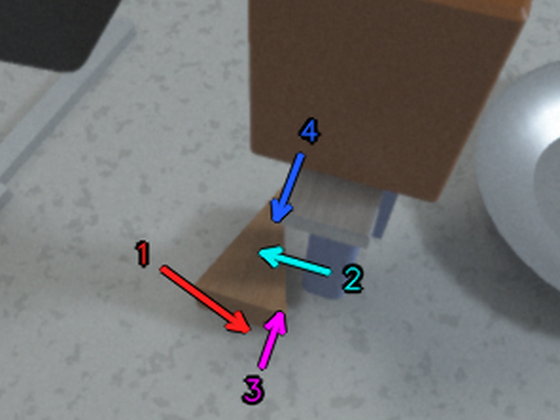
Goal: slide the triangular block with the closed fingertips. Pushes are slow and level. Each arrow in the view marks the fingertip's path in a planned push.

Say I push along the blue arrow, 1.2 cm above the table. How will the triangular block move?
It slides along with almost no turn.
